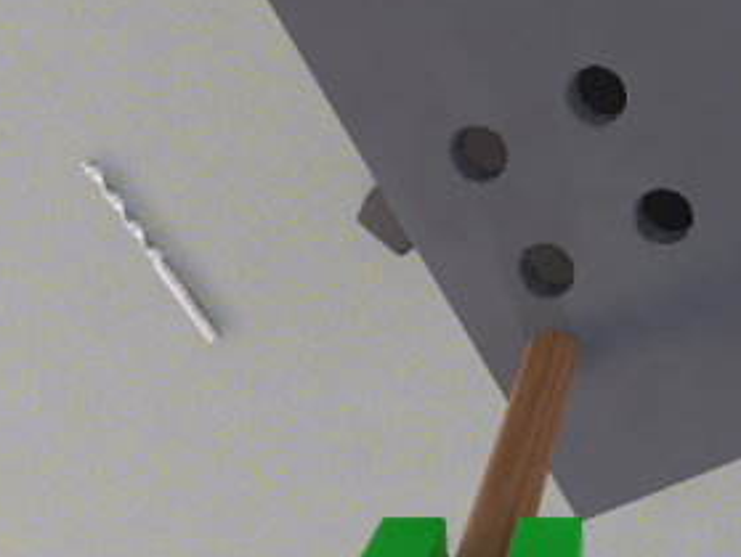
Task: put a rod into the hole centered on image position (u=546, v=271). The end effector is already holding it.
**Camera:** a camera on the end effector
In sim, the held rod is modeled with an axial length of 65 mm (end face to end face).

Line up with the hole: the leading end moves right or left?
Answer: left
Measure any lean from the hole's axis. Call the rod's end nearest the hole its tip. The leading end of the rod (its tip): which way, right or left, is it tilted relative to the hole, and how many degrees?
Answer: Left, 8.0°
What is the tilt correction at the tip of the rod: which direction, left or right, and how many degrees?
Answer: Right, 8.0°
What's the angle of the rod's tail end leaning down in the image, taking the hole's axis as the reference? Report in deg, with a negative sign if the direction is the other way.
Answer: 0.1
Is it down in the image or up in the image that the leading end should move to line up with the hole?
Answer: up
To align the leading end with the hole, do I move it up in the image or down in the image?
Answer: up
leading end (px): (552, 353)
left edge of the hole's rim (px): (518, 270)
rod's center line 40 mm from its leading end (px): (506, 507)
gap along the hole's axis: 1.7 mm
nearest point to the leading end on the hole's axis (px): (543, 276)
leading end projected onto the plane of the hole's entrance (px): (555, 348)
